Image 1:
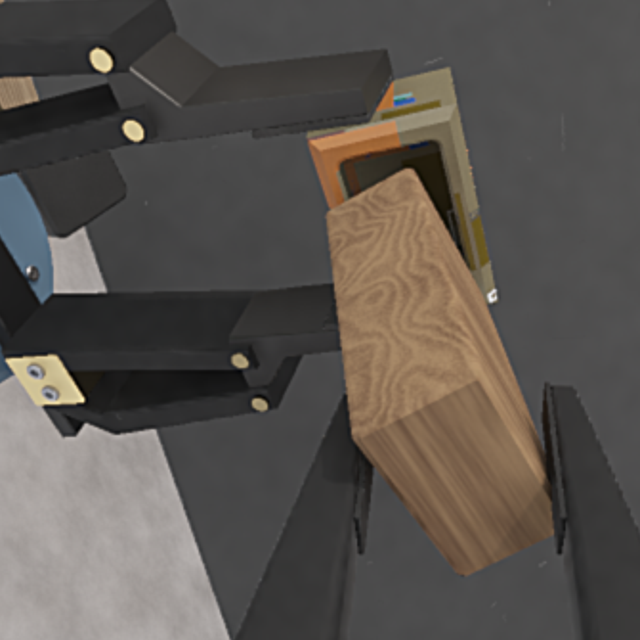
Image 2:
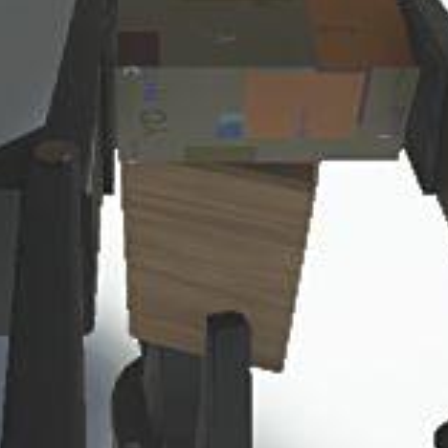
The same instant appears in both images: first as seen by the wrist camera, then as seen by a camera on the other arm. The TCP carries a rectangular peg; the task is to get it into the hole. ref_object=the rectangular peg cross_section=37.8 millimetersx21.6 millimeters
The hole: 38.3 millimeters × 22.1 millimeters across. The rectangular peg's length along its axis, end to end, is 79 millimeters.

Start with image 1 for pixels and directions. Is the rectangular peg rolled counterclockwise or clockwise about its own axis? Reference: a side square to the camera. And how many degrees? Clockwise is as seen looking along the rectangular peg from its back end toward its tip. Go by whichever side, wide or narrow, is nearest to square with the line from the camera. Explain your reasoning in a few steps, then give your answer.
Across its tip, its midline runs from [371, 277] to [445, 237]
Square to the camera, that would run from [367, 268] to [448, 246]
So it's rolled about 14° counterclockwise
So: 14 degrees counterclockwise
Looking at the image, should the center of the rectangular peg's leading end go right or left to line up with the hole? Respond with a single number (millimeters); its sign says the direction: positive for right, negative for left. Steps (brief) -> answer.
Tip at [407, 257], hole at [408, 231]
Gap along the axis ≈ 3.4 mm
Pushed straight in, it lands at [407, 250]
Its miss has a component of 2.3 px left
Scale that way ≈ 4.39 px/mm
Offset = 2.3 / 4.39 = 0.5 mm
So: 0.5
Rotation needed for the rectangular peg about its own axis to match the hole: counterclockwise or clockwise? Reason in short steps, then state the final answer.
Across its tip, its midline runs from [371, 277] to [445, 237]
Matched to the hole, that would run from [367, 268] to [448, 246]
So it's rolled about 14° counterclockwise
So: Clockwise
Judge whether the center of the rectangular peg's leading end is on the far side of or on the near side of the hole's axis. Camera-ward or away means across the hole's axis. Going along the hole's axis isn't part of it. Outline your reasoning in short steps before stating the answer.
Image 1: tip at [407, 257], hole at [408, 231]
Image 2: tip at [225, 120], hole at [248, 103]
Let g be the gap along the axis, d the offset away from image 1's camera, and s the offset to the right in image 1
s ≈ -0.5 mm
In image 1 it looks 5.6 mm out along the axis: 0.46 g + 0.89 d = 5.6
In image 2 it looks 3.8 mm out along the axis: 0.68 g + 0.25 d - 0.69 s = 3.8
Solving: g = 3.4 mm, d = 4.5 mm
So: Far side
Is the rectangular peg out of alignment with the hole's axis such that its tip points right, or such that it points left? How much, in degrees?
6 degrees left
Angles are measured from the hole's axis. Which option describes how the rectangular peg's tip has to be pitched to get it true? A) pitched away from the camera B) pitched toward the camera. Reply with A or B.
B
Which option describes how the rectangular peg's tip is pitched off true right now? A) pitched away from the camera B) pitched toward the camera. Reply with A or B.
A
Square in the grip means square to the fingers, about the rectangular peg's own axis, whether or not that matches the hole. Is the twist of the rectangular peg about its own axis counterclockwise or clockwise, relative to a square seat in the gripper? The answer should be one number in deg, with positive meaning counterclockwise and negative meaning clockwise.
26
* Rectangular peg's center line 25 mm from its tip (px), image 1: [423, 313]
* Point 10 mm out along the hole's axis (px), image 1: [410, 253]
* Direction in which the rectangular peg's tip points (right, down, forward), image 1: [-0.17, -0.60, 0.78]
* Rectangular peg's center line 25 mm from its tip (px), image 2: [220, 192]
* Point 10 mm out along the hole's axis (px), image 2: [245, 138]
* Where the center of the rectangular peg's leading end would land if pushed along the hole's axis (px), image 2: [225, 108]
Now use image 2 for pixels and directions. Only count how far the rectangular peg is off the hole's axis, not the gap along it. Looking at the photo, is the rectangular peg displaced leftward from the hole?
Yes
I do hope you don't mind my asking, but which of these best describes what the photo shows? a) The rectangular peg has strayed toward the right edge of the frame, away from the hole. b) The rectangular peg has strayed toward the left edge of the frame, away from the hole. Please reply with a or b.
b
